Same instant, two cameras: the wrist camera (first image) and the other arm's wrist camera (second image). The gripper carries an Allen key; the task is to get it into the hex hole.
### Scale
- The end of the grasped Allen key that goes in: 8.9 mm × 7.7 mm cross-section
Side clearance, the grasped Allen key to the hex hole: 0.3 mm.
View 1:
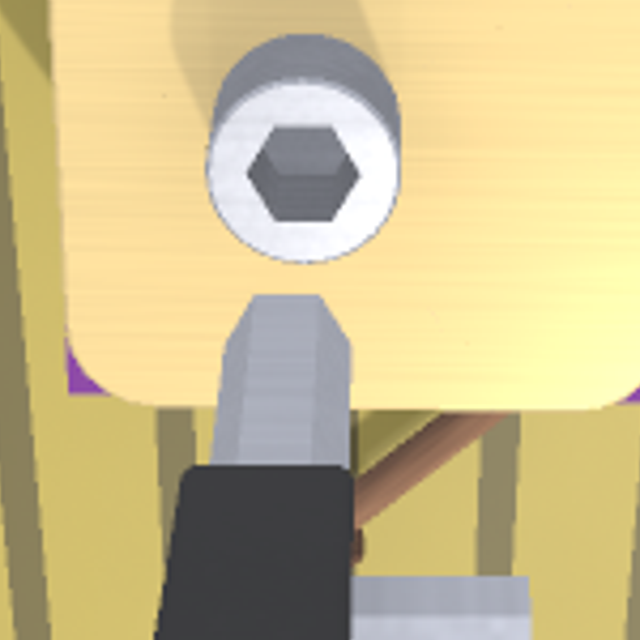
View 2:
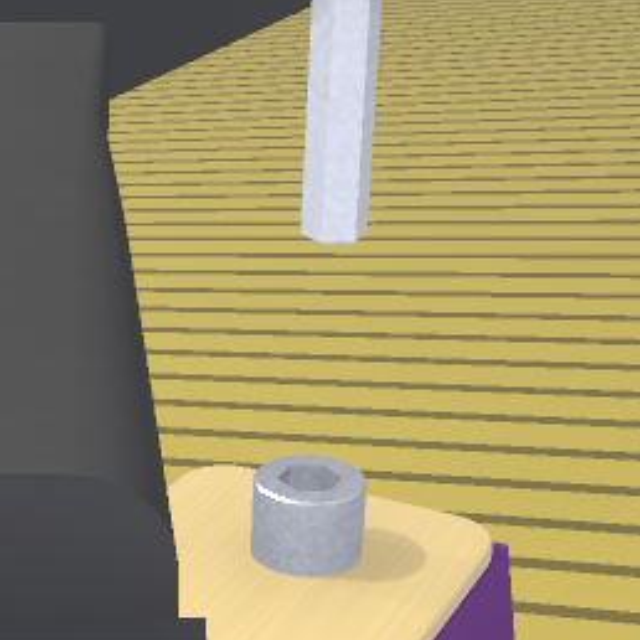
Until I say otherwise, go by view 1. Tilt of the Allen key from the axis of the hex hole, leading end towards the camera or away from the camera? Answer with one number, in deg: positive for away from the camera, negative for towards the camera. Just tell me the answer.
0
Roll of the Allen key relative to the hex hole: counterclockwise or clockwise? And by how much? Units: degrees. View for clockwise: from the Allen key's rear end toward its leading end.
1° counterclockwise
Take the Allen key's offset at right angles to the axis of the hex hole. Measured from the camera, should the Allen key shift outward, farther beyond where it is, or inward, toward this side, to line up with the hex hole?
Outward
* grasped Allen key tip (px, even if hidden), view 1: x=288, y=341
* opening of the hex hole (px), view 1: x=303, y=174
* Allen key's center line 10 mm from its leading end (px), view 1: x=283, y=403
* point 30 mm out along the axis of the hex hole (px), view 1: x=292, y=324
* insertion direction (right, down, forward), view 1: [0.00, -0.51, 0.86]
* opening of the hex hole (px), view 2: x=310, y=477
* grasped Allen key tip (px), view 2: x=333, y=236
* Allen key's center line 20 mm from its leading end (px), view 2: x=342, y=88
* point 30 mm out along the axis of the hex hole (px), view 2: x=320, y=278
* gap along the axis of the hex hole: 36.2 mm
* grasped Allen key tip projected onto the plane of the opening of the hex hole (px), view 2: x=320, y=479
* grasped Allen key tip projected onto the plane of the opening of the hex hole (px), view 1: x=302, y=157
